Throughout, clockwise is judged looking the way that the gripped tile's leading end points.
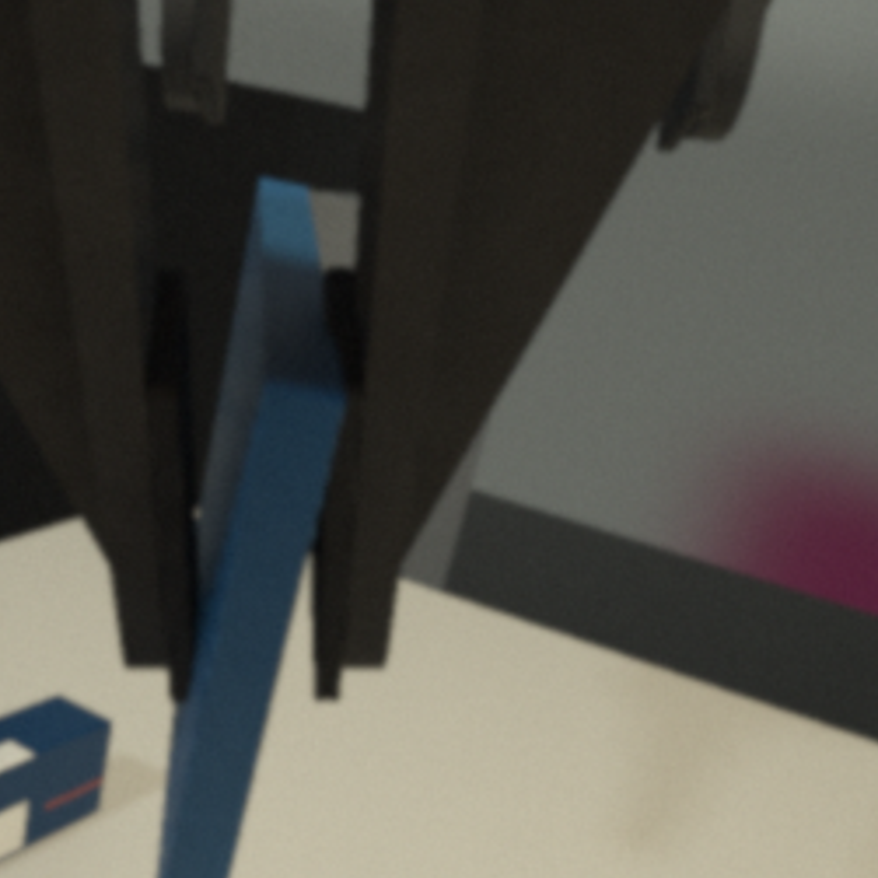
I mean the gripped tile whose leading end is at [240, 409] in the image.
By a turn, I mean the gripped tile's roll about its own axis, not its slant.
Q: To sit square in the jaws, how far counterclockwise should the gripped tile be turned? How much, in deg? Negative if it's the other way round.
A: 11
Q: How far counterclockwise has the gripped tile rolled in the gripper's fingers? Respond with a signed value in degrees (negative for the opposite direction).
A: -11
